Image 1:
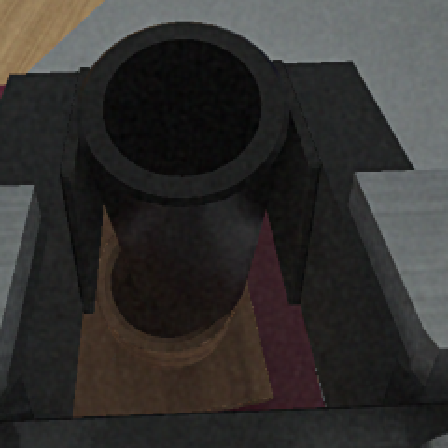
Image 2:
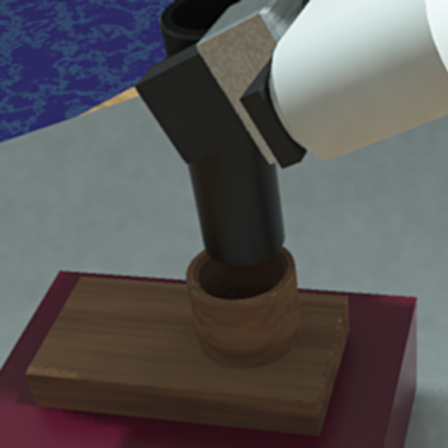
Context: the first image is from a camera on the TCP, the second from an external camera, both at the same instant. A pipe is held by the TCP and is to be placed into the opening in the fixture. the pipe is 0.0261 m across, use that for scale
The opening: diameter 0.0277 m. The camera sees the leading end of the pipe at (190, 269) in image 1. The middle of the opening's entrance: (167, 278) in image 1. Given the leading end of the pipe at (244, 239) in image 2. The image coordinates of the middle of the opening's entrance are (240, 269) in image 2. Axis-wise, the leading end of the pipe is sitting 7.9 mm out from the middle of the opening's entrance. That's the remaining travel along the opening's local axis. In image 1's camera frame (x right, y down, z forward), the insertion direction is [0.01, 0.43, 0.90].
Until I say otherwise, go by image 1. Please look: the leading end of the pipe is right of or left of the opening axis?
Right
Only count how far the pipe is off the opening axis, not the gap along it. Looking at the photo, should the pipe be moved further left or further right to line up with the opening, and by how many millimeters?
Further left, 5.3 mm
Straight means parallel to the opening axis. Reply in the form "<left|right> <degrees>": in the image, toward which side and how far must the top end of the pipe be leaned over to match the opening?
right 2
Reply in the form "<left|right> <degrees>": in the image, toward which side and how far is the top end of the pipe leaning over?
left 2
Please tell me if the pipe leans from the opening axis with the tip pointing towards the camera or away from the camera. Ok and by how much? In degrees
0 degrees
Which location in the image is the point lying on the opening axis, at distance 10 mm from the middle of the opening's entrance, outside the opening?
(166, 266)
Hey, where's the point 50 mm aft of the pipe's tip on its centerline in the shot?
(185, 182)
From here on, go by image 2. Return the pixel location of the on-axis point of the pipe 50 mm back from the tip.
(220, 94)
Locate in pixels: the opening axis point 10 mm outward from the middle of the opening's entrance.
(236, 243)
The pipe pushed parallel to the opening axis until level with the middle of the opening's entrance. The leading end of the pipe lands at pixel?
(247, 259)
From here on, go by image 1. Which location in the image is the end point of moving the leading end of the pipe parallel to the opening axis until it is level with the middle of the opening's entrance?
(189, 278)
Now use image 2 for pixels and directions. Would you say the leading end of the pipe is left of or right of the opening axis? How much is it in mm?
Right, 2.7 mm
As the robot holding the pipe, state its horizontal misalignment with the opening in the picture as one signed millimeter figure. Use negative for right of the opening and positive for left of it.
-2.7 mm
